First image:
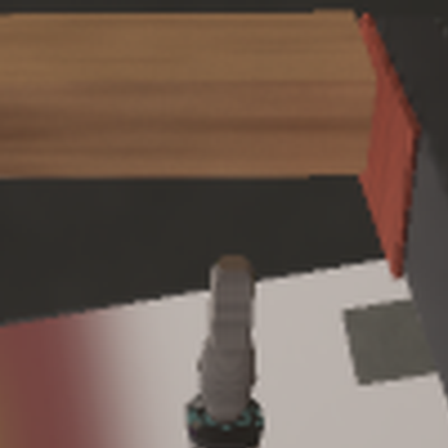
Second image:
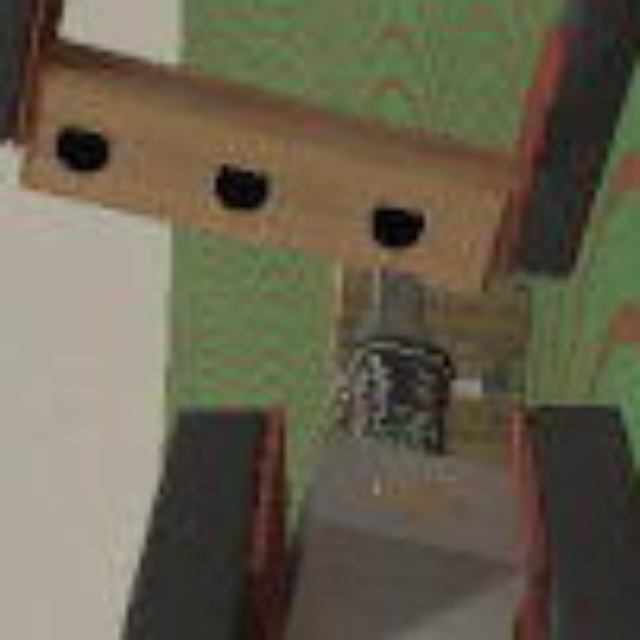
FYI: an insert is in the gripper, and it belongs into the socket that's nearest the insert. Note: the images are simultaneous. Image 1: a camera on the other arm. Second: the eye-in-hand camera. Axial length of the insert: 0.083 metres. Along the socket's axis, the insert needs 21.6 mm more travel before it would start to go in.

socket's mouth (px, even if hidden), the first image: (241, 143)
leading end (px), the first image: (233, 264)
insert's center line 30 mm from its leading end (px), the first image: (224, 410)
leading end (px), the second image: (397, 280)
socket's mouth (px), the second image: (397, 224)
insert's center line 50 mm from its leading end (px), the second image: (398, 454)
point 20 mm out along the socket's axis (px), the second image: (397, 276)
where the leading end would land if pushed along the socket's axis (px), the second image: (396, 223)
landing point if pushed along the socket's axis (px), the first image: (241, 143)
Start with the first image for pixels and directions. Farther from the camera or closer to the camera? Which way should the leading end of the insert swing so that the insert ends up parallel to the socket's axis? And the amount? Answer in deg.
0 degrees
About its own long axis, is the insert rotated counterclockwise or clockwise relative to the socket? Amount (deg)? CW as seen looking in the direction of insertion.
Unclear from this view: probably between 17 degrees clockwise and 16 degrees counterclockwise. I'd look again from closer, or from another side.
